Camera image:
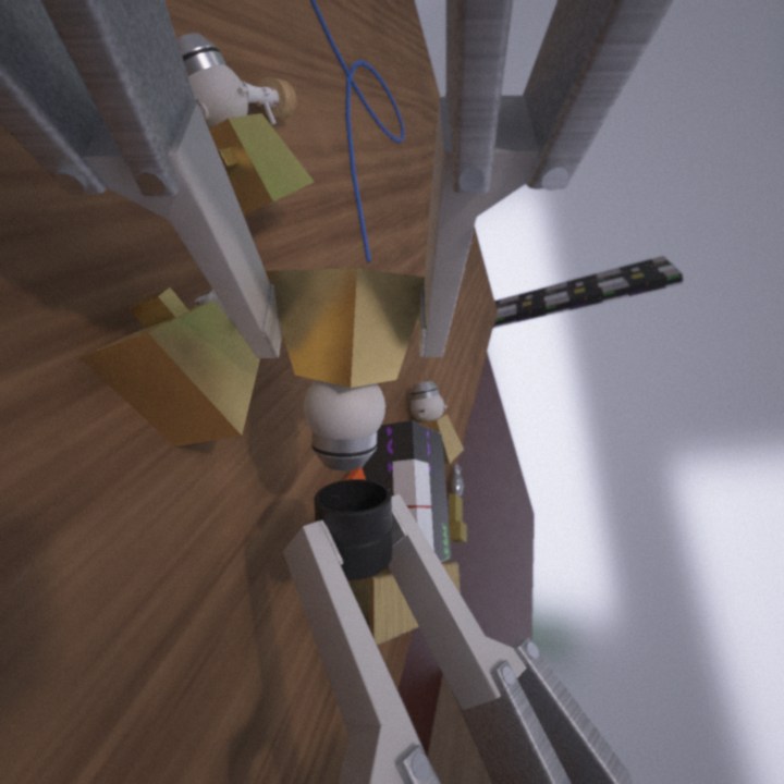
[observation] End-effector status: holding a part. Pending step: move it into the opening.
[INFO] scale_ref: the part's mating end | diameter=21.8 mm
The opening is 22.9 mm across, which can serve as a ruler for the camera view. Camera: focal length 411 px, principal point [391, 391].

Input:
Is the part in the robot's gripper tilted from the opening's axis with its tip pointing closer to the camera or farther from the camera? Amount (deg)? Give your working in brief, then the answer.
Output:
If it were straight, the part would be seen about 68° from end-on
It's seen about 68° from end-on
Its tail end leans 68 - 68 = 0°
=> 0°
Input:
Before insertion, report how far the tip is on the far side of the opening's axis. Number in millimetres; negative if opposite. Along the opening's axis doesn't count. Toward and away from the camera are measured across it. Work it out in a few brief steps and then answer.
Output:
Tip at [343, 462], opening at [353, 494]
Gap along the axis ≈ 9.0 mm
Pushed straight in, it lands at [344, 486]
Its miss has a component of 8.8 px farther from the camera
Scale that way ≈ 1.31 px/mm
Offset = 8.8 / 1.31 = 6.7 mm
=> 6.7
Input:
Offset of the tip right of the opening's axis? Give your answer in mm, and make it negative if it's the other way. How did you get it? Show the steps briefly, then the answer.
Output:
Tip at [343, 462], opening at [353, 494]
Gap along the axis ≈ 9.0 mm
Pushed straight in, it lands at [344, 486]
Its miss has a component of 8.1 px left
Scale that way ≈ 2.93 px/mm
Offset = 8.1 / 2.93 = 2.8 mm
=> -2.8
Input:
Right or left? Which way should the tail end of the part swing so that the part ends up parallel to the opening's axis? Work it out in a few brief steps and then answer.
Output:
Tip at [343, 462]
50 mm back along its center line: [346, 315]
If it were straight, that would be at [338, 315]
The difference has a component of 7.8 px right
At about 3.15 px/mm, that's 7.8 / 3.15 = 2.5 mm
Its tail end leans asin(2.5 / 50) = 3° that way, so its tip points left
=> left
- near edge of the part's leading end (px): [344, 470]
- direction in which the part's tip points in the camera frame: [-0.04, 0.98, 0.21]
